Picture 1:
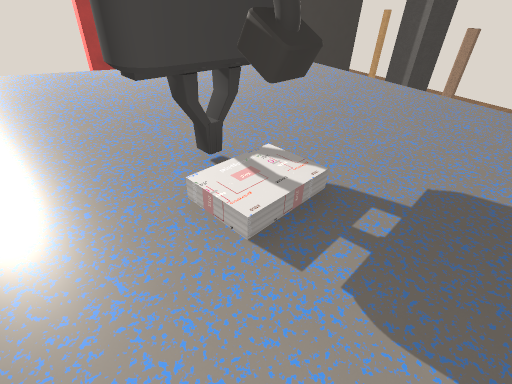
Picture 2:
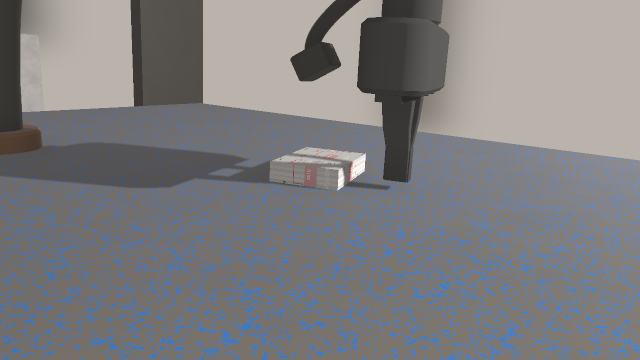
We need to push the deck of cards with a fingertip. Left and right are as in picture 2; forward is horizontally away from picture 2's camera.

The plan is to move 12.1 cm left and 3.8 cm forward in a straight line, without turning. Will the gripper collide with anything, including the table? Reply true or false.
true
